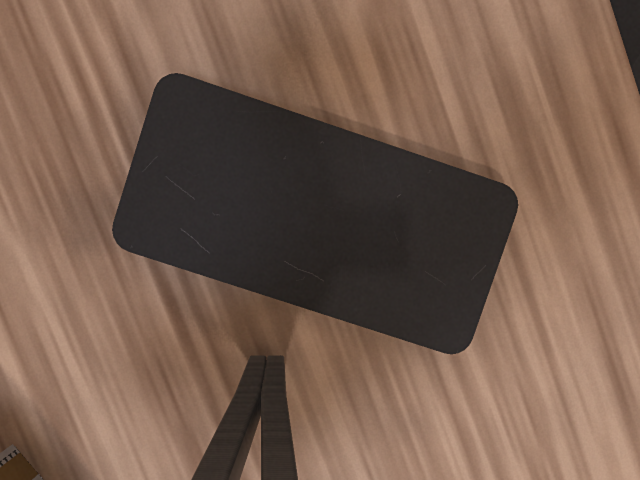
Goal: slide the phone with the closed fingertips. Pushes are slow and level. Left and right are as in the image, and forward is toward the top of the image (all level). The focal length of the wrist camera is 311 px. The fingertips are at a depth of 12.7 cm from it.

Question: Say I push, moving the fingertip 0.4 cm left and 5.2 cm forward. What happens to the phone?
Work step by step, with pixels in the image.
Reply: The push goes from (267, 367) to (257, 240).
In the image, it goes mostly up.
The center of mass is at (317, 217).
The push's line passes left of the center of mass.
Pushing up, left of the center of mass, turns it clockwise.
Answer: It slides, and turns clockwise by about 15° (seen from above).

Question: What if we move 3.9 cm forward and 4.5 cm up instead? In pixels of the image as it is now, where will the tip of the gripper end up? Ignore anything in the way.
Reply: (240, 296)

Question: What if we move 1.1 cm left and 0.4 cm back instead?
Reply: (240, 377)

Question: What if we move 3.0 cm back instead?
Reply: (268, 438)
